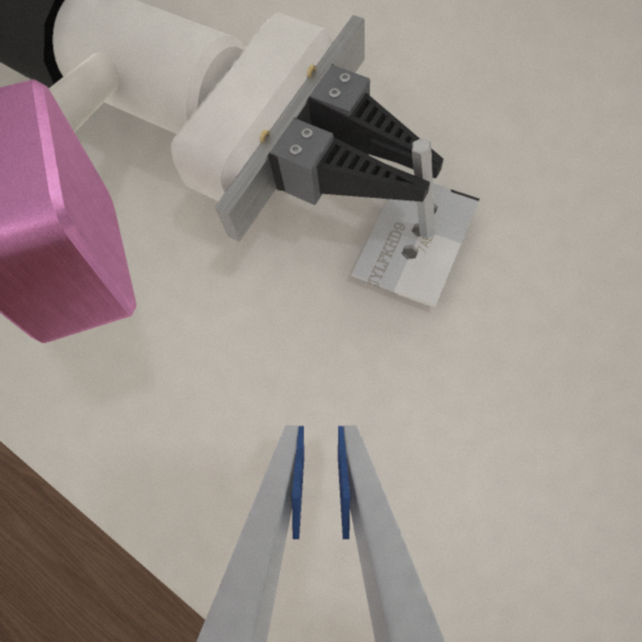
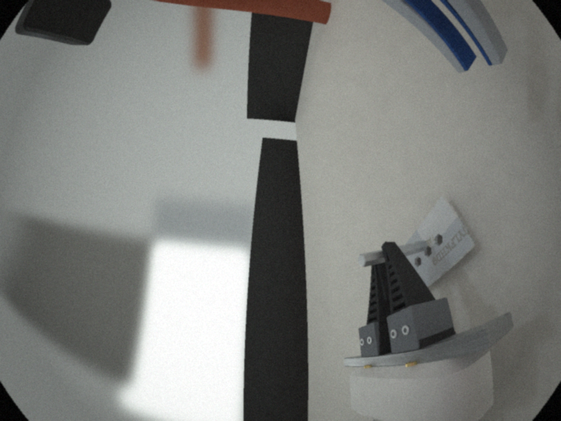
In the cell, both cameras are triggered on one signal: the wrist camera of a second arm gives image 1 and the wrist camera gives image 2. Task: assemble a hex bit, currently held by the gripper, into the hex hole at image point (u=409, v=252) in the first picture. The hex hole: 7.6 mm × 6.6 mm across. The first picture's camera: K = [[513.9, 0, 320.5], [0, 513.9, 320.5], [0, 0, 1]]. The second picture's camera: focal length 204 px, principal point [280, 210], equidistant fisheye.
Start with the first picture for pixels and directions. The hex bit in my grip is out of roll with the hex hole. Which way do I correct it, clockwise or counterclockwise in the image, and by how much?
Clockwise, by 19°.
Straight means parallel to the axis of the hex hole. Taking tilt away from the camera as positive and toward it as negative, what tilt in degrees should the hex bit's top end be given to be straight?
-3°
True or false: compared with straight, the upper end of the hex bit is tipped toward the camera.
False
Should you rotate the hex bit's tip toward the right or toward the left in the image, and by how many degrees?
Toward the left, 10°
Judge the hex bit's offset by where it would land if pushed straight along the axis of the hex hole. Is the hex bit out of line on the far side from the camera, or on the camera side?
On the far side from the camera, 9.3 mm.
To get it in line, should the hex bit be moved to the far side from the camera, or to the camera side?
To the camera side, 9.3 mm.
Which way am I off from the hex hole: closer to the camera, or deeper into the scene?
Deeper into the scene.
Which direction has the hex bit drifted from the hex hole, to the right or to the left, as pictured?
It has drifted to the right.
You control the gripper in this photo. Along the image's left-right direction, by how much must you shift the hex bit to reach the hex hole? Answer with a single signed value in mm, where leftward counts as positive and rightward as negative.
+5.7 mm
